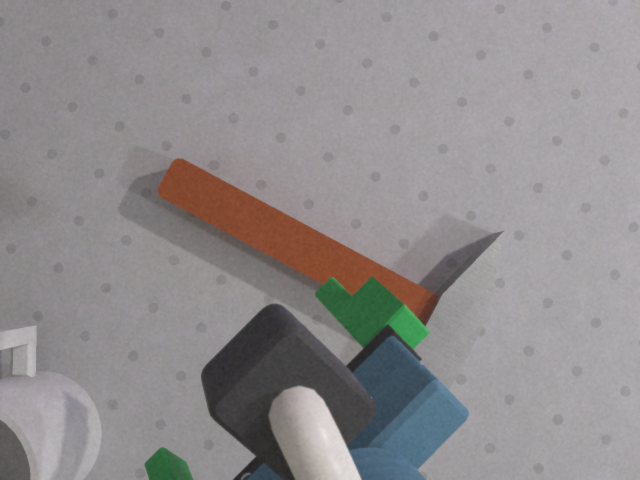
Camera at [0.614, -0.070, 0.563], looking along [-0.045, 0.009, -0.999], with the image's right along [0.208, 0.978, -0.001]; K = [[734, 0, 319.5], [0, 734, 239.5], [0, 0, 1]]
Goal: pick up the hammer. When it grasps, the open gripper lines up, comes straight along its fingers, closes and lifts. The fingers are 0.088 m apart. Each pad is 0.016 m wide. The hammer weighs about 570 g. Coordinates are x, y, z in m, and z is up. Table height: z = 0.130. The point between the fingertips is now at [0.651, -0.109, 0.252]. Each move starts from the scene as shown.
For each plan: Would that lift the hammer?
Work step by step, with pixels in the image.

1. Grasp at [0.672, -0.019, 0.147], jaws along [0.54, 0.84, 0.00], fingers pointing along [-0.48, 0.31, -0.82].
Open fingertips: [358, 329] and [504, 385]
Their height above the table: 0.017 m
Way in: clear.
The fingers overlap it by 0.019 m from their tips.
Width at the pads: 0.030 m
Once gripped, the pads press on it head-on.
Weight: about 570 g
Center of mass: [431, 324]
The pads can hold that.
Answer: Yes

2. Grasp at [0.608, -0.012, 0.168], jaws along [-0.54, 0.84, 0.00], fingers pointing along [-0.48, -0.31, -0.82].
Open fingertips: [367, 298] and [482, 182]
Their height above the table: 0.038 m
Way in: clear.
Between the pads: nothing. They close 0.015 m short of it.
Answer: No

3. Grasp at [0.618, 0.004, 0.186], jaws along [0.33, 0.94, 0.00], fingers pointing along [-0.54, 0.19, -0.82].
Open fingertips: [379, 240] and [549, 262]
Their height above the table: 0.056 m
Way in: clear.
Between the pads: nothing. They close 0.029 m short of it.
Answer: No
